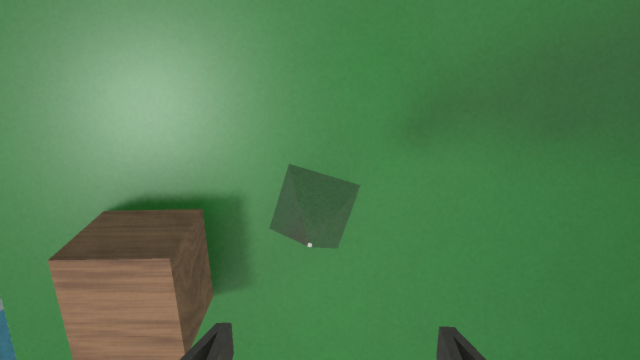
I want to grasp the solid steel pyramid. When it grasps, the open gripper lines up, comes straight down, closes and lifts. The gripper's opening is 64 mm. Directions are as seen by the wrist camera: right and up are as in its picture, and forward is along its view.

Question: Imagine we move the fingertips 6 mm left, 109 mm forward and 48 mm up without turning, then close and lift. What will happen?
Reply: The fingers miss it, and close on air.

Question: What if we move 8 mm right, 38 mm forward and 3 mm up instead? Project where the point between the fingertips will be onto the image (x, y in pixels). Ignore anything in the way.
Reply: [350, 299]

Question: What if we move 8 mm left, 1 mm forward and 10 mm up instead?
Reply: [309, 306]

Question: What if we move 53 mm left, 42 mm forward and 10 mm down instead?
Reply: [198, 329]

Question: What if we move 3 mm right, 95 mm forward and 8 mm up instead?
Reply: [335, 262]

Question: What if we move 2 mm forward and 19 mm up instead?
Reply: [334, 276]

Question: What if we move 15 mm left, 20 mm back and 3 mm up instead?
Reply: [281, 352]
